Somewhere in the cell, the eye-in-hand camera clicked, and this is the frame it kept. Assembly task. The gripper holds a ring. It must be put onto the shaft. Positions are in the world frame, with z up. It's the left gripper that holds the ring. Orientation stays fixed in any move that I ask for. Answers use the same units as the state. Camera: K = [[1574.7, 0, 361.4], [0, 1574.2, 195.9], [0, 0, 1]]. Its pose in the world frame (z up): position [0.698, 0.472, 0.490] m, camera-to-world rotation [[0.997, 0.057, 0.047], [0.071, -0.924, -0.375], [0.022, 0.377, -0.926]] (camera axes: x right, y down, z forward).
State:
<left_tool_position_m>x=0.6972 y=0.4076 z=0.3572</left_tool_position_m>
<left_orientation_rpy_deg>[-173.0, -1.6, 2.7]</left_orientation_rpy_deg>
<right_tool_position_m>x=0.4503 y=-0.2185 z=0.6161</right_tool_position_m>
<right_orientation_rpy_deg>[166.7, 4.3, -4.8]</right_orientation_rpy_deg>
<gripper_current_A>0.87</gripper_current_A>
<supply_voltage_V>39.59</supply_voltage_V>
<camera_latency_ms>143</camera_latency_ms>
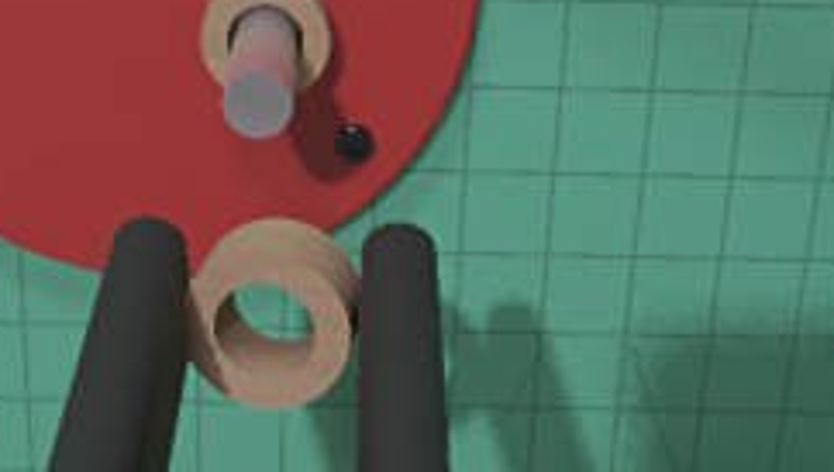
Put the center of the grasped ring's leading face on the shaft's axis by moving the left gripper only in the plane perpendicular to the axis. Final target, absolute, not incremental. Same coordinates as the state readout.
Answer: x=0.6933 y=0.4170 z=0.3572
